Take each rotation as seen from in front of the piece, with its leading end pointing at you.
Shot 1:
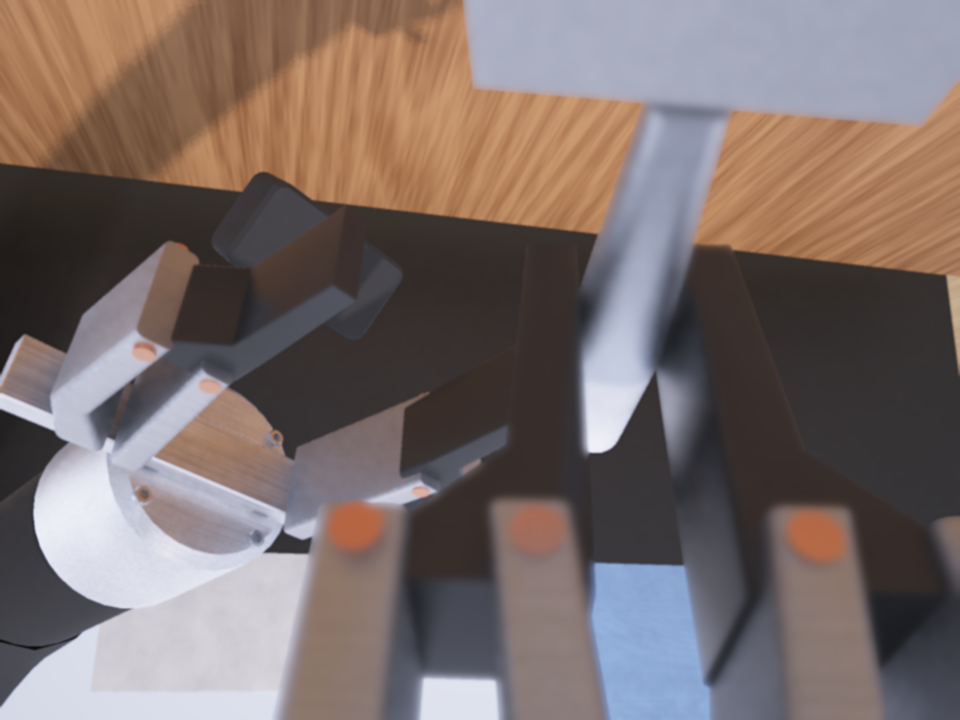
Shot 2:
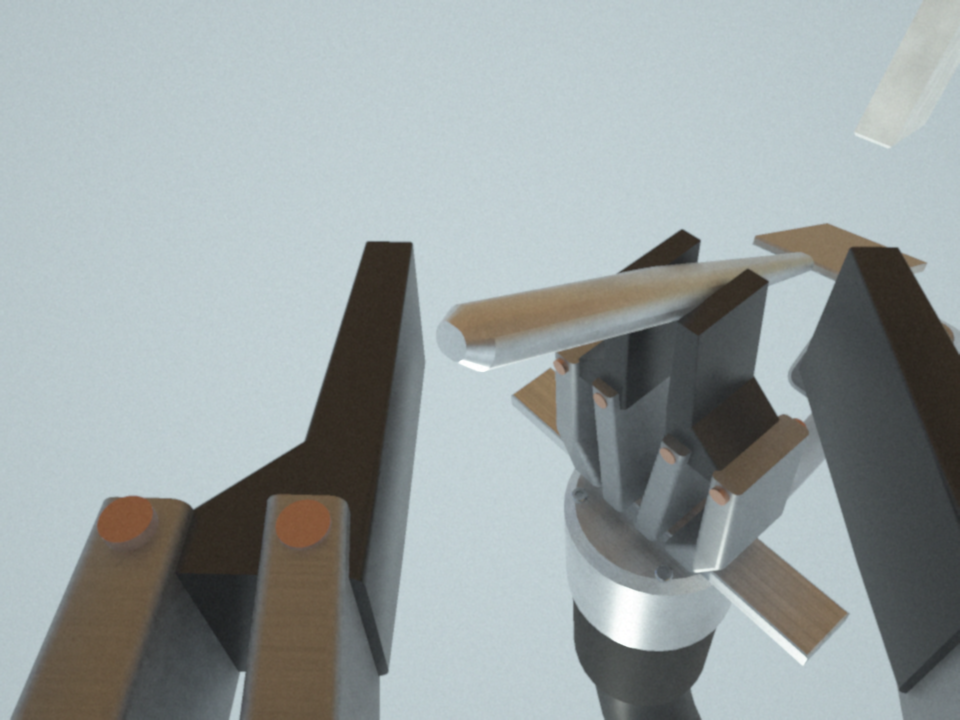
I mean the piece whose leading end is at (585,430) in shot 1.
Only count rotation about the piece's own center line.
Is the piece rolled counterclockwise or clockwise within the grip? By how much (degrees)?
6 deg counterclockwise
